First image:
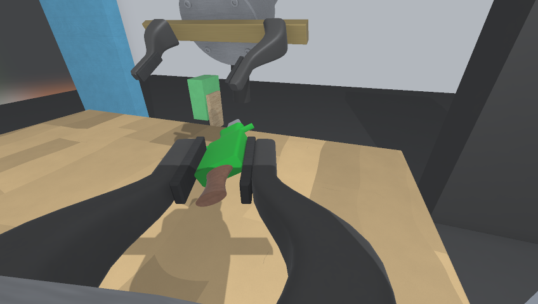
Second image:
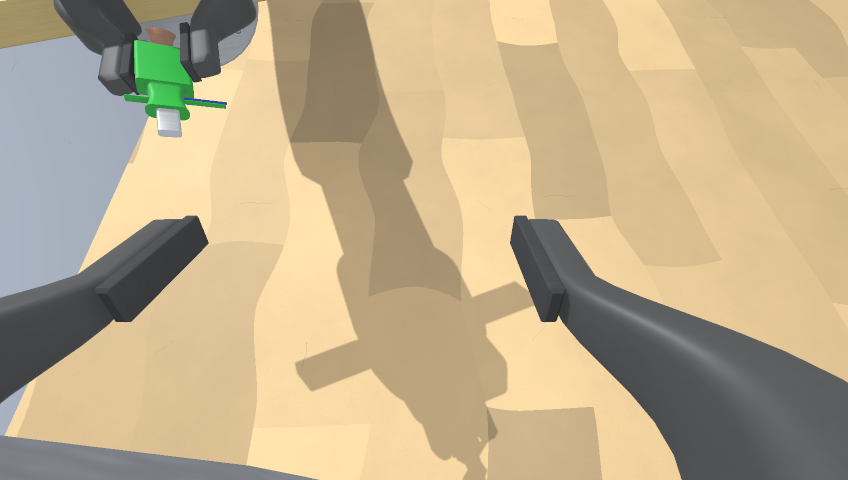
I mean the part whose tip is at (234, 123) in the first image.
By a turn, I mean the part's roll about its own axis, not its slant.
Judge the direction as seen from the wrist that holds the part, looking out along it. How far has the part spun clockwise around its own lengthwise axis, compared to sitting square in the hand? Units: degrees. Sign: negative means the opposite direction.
-26
